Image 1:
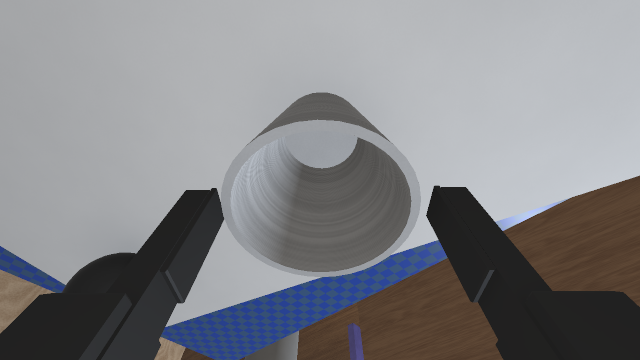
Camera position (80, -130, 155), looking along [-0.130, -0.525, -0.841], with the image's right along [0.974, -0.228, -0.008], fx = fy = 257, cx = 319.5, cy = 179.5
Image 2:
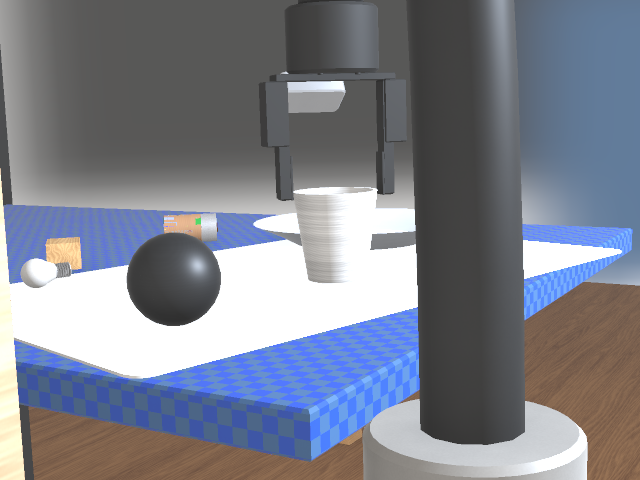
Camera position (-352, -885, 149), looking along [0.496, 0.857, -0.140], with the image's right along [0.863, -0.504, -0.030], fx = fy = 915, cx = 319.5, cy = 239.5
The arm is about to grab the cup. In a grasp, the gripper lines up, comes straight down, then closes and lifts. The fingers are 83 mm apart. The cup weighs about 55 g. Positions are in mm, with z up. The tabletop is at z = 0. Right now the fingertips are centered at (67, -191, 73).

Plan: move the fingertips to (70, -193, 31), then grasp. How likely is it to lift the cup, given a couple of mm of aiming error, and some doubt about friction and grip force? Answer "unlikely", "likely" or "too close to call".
too close to call

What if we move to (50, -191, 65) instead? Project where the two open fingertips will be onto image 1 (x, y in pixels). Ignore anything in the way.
(193, 197) and (383, 195)

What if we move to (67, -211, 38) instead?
(257, 192) and (407, 190)

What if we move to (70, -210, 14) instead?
(269, 167) and (401, 166)

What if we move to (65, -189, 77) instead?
(210, 205) and (427, 203)
